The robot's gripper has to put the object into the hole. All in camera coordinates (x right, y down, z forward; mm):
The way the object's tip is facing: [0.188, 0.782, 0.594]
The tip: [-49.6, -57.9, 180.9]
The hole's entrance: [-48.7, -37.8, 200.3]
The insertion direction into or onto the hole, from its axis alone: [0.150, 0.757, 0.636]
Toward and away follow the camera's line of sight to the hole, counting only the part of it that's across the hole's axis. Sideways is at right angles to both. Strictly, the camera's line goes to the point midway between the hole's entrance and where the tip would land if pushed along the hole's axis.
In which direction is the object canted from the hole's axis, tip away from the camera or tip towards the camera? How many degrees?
Towards, 3°

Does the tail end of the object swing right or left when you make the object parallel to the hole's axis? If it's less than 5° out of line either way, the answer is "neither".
neither

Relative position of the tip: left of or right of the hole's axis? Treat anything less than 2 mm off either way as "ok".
Right

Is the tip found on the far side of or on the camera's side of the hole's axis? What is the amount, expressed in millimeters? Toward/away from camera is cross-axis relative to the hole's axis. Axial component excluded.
Camera's side, 2.9 mm
